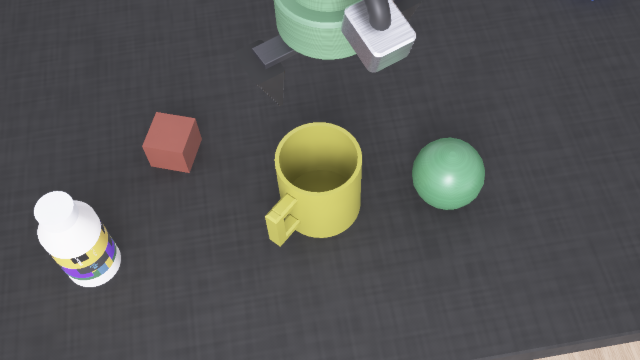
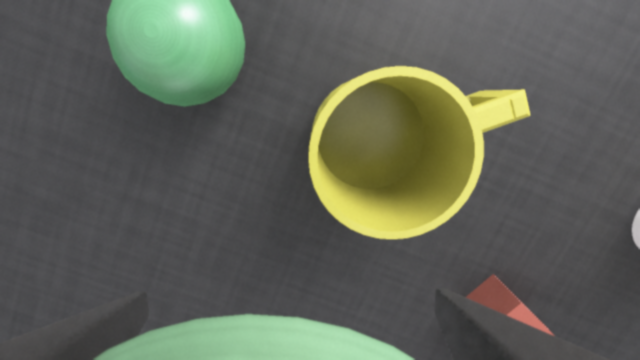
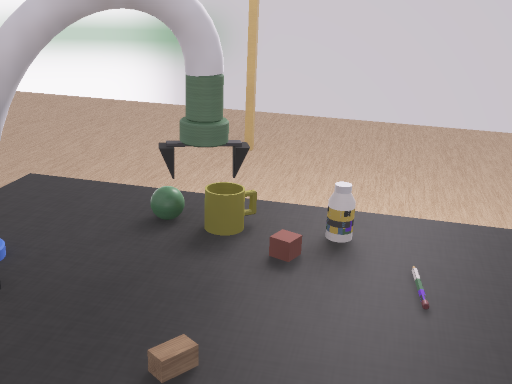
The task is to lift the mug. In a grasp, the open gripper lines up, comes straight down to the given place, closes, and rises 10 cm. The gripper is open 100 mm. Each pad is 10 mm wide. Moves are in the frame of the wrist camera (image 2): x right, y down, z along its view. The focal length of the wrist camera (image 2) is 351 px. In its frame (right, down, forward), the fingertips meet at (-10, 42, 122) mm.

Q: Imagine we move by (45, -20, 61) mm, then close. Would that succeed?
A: No
